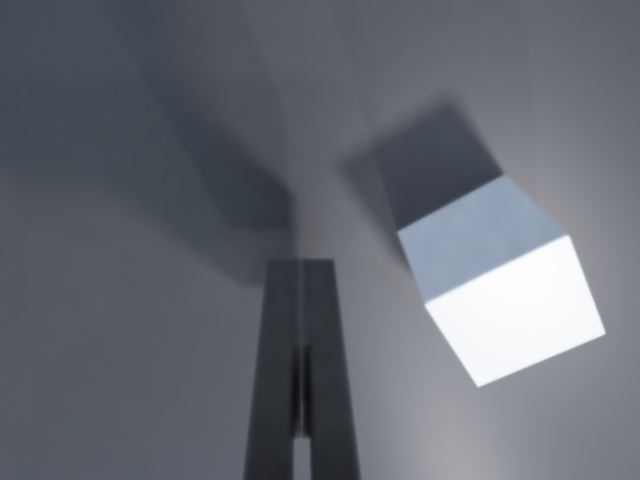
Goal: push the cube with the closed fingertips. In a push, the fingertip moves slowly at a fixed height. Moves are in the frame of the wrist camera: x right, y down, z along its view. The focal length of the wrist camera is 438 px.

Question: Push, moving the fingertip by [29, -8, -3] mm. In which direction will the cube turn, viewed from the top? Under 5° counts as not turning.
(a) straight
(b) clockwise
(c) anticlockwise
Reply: b

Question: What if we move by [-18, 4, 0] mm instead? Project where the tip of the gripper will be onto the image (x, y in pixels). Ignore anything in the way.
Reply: [207, 324]
